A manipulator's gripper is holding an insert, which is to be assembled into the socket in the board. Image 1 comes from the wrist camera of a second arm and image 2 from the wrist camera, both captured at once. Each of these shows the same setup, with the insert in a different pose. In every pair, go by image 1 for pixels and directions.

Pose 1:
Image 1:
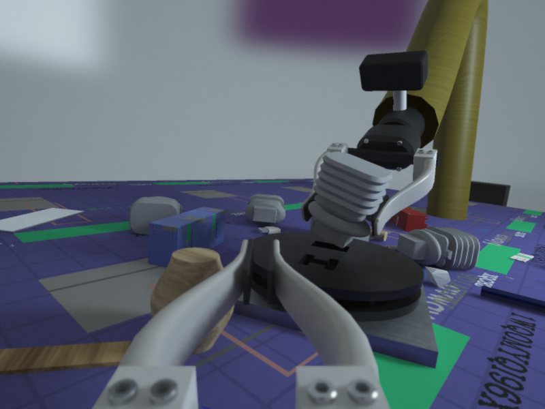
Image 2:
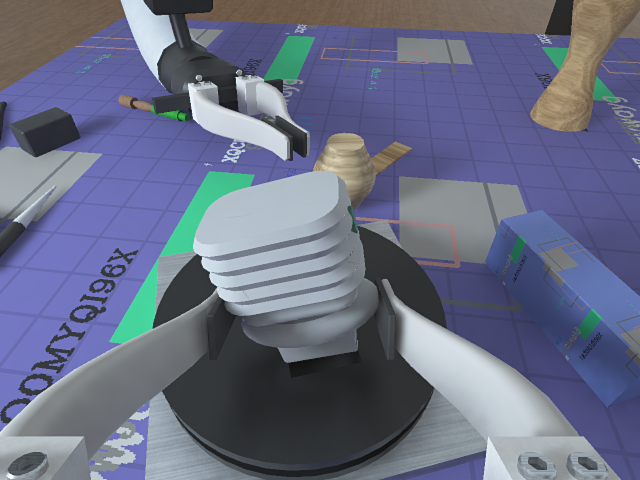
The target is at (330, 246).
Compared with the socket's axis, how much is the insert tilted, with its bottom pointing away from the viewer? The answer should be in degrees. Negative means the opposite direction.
14

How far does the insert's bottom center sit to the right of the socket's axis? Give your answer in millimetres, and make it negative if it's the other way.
0.0

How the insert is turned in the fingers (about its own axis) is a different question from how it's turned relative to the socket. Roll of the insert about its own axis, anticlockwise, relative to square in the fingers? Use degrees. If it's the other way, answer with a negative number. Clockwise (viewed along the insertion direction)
-1

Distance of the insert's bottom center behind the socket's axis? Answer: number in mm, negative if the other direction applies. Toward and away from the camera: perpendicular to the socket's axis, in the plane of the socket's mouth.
0.0

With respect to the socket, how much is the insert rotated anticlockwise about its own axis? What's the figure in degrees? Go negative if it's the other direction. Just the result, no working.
-14

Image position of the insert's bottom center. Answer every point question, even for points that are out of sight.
(331, 237)

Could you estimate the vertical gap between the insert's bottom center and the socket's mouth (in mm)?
8.3 mm

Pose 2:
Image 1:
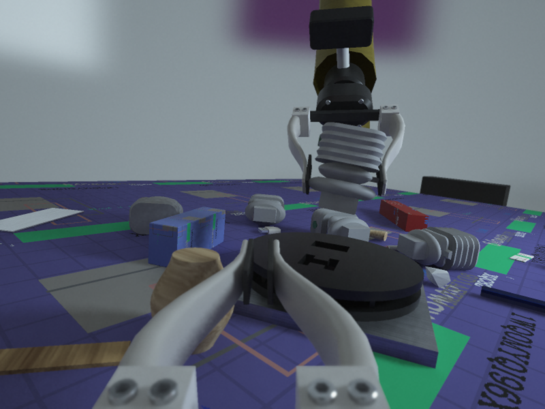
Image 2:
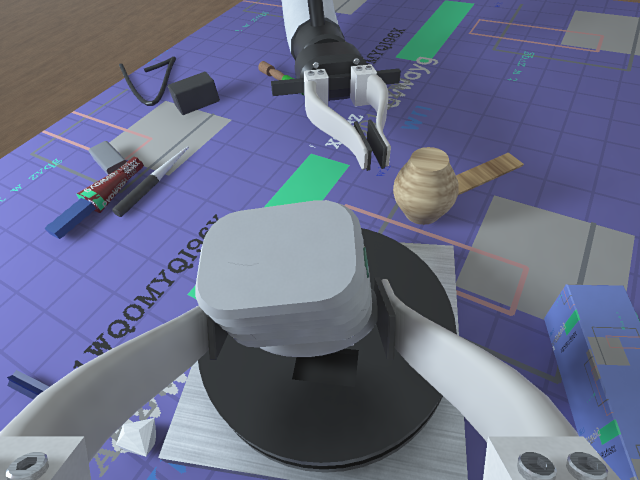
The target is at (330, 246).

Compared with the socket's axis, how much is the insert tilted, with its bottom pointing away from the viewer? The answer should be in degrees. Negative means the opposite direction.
-8

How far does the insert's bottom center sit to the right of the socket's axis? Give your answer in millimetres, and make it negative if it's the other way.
0.9

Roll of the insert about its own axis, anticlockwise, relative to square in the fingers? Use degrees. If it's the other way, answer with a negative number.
1

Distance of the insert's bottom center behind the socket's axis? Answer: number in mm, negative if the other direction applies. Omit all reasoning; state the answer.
-2.7

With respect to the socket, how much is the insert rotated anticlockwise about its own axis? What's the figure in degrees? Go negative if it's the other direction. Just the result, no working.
9

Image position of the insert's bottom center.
(336, 210)

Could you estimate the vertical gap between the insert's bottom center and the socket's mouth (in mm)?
32.4 mm

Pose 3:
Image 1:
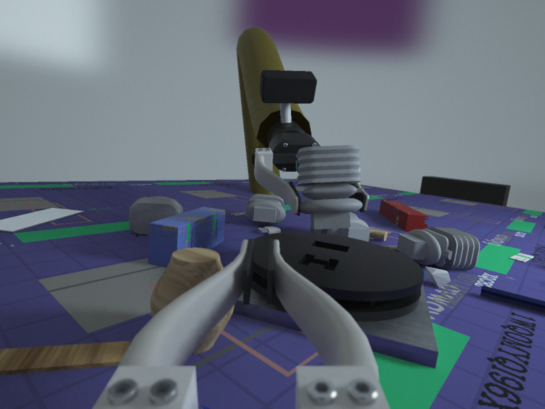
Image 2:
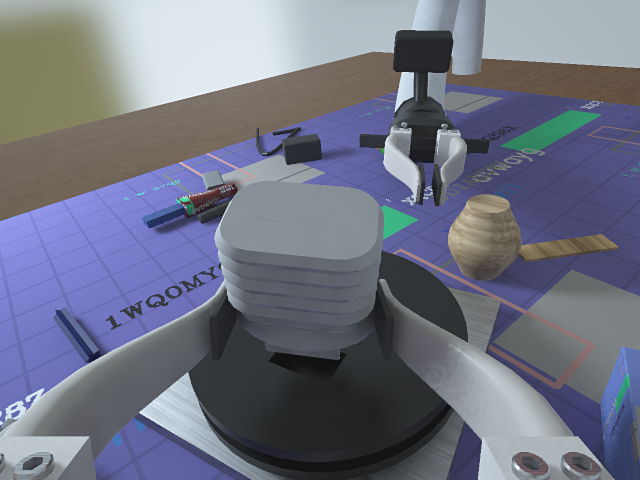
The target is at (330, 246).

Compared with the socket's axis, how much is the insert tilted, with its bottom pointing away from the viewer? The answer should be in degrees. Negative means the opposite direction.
-8

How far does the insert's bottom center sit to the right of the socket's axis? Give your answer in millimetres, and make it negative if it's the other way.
-2.2

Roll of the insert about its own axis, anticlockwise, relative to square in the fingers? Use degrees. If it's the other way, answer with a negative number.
-8

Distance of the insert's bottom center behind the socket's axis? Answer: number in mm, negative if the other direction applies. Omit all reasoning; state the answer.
2.0

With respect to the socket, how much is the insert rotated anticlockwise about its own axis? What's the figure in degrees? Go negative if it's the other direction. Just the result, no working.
21

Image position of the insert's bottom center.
(330, 228)

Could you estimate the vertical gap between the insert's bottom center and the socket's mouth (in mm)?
15.6 mm

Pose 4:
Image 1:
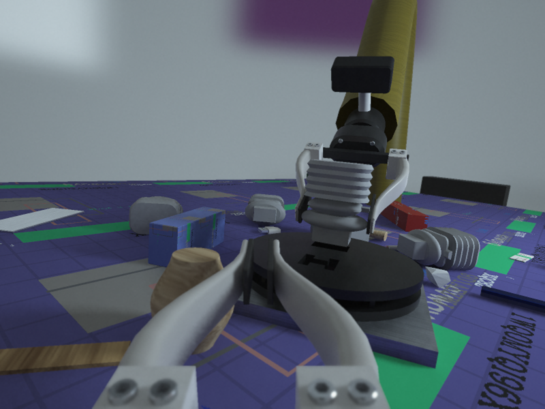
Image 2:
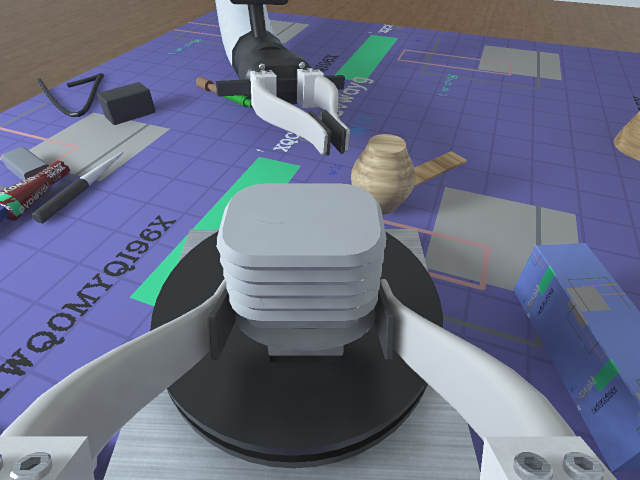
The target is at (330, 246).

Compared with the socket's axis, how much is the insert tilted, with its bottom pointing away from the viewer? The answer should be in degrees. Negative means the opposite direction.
0

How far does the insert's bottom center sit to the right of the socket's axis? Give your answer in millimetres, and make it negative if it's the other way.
0.0

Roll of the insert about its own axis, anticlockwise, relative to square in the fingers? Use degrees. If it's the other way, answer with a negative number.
0

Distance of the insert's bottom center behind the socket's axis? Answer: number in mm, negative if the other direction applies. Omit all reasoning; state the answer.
0.0

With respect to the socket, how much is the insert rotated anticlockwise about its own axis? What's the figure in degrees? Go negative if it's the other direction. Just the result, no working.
0

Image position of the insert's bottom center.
(331, 241)

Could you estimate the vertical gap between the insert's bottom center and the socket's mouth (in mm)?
4.4 mm

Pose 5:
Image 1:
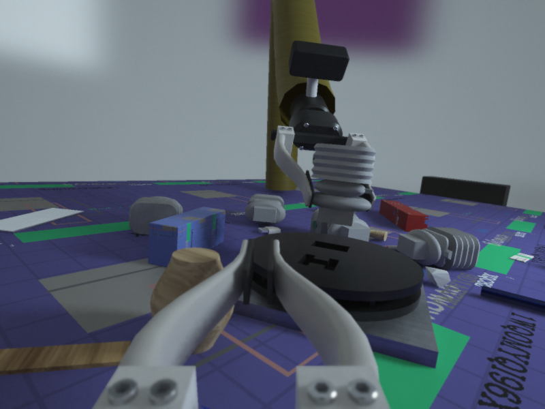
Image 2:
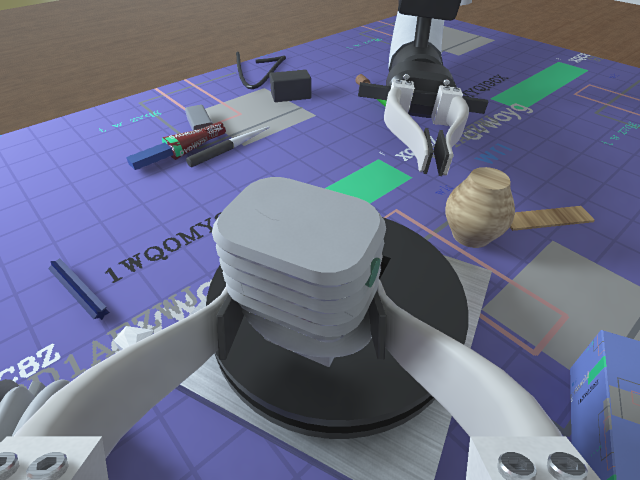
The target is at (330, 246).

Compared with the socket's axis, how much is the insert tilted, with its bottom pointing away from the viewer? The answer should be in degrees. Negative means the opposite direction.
-1

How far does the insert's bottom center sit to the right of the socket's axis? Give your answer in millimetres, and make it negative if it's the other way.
1.9

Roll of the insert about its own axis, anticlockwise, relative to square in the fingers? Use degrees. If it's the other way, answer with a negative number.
-26

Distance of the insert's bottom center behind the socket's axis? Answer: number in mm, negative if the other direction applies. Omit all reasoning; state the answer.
18.0

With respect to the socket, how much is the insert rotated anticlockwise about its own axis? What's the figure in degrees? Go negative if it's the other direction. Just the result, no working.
2

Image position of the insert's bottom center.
(335, 222)

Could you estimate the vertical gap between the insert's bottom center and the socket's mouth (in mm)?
18.2 mm
